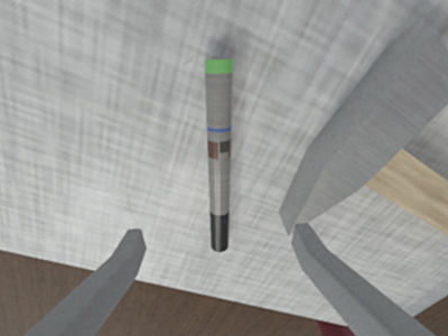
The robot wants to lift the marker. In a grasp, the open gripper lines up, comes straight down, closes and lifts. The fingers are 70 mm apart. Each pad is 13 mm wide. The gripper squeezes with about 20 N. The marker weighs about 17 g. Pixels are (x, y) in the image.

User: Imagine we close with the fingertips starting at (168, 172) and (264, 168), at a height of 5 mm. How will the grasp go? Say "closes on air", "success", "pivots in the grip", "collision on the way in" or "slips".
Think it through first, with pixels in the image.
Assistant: Way in: clear.
The fingers overlap it by 11 mm from their tips.
Width at the pads: 15 mm
Once gripped, the pads press on it head-on.
Weight: about 17 g
Center of mass: (219, 175), 3 mm horizontally from the middle of where it's gripped
The pads can hold that.
Answer: success
